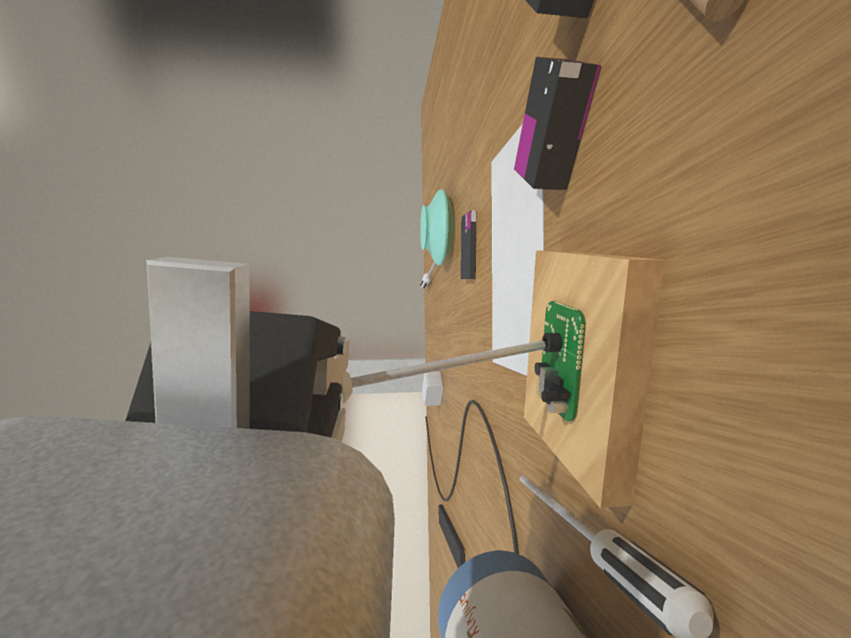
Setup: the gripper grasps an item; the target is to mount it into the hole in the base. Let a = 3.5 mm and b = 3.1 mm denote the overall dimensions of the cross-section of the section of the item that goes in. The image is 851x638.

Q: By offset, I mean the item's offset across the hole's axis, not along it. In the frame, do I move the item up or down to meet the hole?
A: up
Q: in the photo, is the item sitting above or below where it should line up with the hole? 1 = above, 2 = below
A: 2
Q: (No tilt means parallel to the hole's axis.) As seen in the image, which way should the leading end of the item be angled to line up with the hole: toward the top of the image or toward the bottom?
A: bottom
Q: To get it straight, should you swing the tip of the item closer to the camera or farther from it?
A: closer
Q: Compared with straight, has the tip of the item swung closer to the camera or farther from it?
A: farther
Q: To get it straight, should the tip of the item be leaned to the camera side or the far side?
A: Lean it 6° to the camera side.
